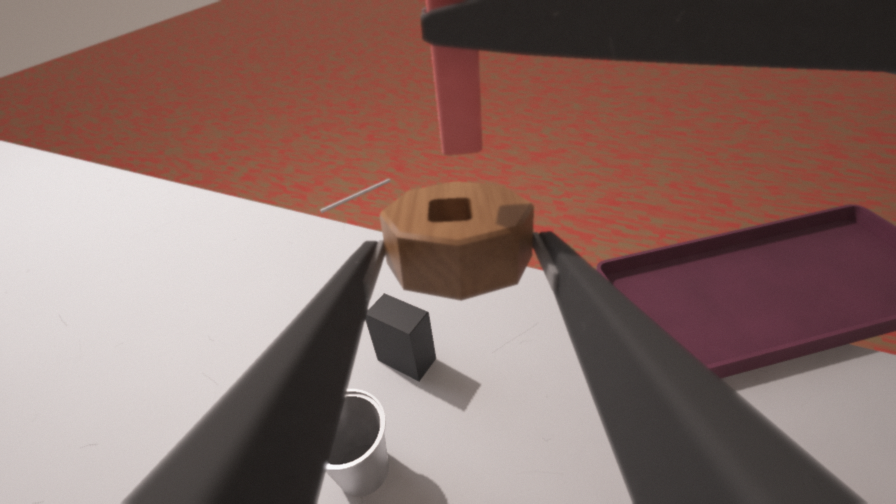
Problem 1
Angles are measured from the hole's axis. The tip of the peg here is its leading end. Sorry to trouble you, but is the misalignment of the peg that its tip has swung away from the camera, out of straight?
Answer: Yes
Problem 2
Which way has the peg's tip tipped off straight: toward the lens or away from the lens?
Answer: Away from the lens, by 15°.
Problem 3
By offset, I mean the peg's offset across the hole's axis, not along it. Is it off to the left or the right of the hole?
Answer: right
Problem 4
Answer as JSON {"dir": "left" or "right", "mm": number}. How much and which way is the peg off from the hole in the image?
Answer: {"dir": "right", "mm": 3.6}
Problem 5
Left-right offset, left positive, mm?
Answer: -3.6 mm
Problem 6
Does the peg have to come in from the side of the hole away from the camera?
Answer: Yes
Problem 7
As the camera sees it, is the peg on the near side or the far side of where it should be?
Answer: the far side
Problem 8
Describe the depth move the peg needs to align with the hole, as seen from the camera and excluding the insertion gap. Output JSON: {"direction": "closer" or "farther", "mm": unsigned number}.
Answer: {"direction": "closer", "mm": 2.3}
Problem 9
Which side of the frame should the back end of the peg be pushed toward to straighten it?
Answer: Right
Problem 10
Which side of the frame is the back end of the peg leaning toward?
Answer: Left
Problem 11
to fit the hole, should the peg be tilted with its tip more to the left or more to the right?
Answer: left
